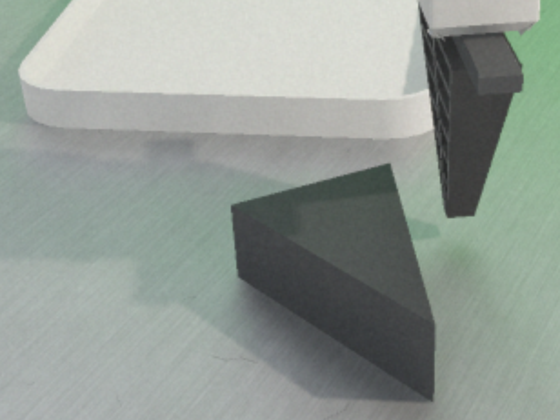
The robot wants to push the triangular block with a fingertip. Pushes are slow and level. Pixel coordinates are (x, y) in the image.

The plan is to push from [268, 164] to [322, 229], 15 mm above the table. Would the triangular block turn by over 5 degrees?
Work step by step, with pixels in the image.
In the image, it goes mostly down.
The center of mass is at [349, 262].
The push's line passes through the center of mass.
Pushing down, through the center of mass, slides it with almost no turn.
Answer: No
